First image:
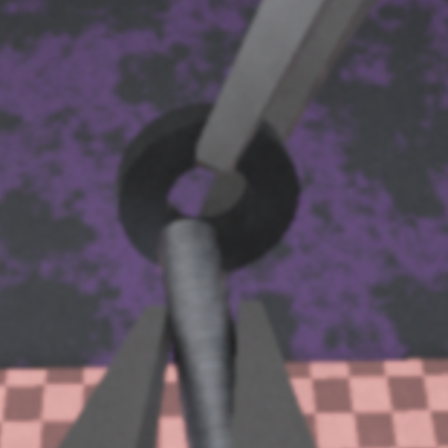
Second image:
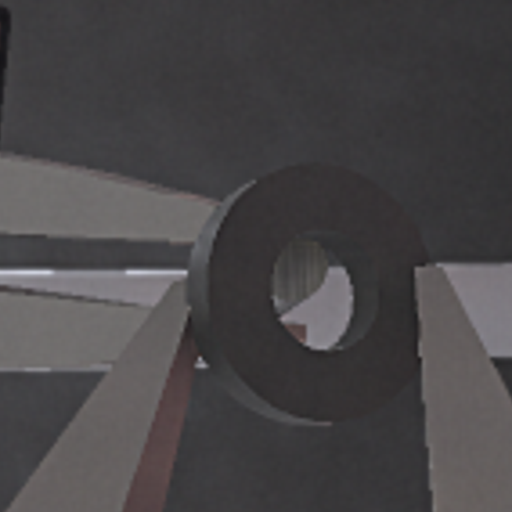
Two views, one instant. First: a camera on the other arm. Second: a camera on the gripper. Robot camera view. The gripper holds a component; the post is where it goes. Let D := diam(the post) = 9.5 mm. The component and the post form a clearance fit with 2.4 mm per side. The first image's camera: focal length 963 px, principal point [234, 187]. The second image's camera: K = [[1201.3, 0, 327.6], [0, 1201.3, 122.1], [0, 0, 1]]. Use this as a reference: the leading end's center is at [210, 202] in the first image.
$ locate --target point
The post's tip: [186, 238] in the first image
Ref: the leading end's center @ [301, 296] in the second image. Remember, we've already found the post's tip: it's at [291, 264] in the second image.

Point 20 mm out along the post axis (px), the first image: [171, 149]
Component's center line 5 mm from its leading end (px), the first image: [206, 187]
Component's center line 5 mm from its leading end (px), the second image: [320, 291]
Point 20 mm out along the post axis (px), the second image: [319, 237]
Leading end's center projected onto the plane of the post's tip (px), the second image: [292, 302]
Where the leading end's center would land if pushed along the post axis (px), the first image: [217, 234]
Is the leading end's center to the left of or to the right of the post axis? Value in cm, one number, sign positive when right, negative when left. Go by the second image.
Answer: 0.0
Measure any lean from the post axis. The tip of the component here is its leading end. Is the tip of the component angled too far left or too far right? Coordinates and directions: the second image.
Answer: Too far left
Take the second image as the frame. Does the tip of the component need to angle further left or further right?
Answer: Further right
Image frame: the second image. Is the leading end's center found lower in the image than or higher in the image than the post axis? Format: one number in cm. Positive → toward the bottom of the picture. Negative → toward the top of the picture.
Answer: 0.5
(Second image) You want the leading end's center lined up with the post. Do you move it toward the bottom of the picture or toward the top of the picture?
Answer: Up
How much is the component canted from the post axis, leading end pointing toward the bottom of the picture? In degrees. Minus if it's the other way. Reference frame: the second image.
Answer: 1
